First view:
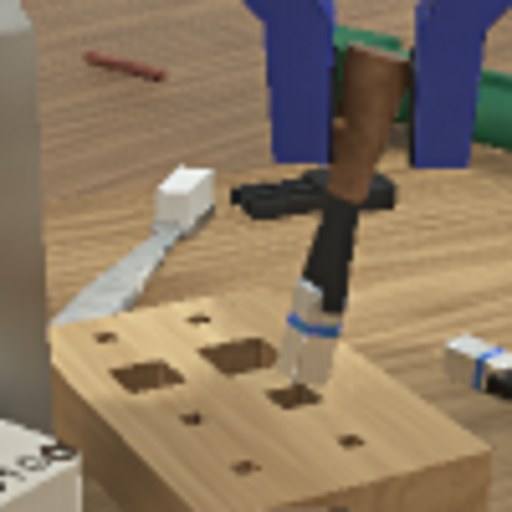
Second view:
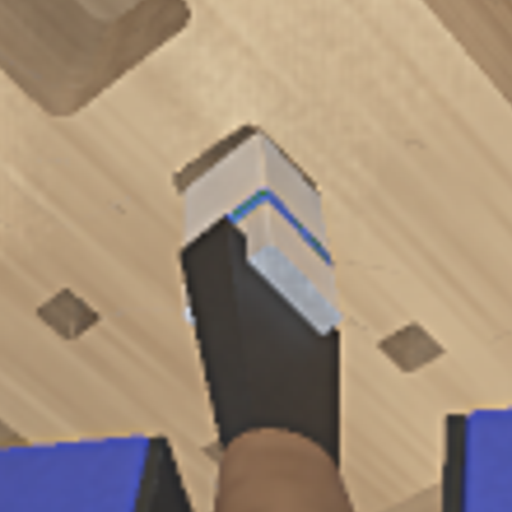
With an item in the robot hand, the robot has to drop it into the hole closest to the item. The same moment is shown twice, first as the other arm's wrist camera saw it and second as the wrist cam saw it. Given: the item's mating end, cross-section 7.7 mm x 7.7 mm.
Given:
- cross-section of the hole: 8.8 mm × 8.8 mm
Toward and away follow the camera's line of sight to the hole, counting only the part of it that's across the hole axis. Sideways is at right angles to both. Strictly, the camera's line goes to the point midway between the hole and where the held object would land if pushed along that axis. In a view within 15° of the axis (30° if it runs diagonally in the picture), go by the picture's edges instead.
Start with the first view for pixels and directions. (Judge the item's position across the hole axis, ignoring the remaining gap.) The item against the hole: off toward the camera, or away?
away
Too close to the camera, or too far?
Too far.
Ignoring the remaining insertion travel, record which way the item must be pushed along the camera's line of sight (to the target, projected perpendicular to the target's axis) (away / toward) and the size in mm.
Toward, 1.5 mm
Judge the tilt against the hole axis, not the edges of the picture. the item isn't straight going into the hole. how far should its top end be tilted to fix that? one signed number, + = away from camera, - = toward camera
-7°
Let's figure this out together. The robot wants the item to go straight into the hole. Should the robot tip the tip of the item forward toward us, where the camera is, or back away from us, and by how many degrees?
Back away from us, 7 degrees.
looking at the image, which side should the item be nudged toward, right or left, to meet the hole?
left
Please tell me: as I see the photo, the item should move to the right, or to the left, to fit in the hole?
To the left
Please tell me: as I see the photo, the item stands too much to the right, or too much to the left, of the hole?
Too much to the right
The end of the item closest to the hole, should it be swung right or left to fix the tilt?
It should be swung right.
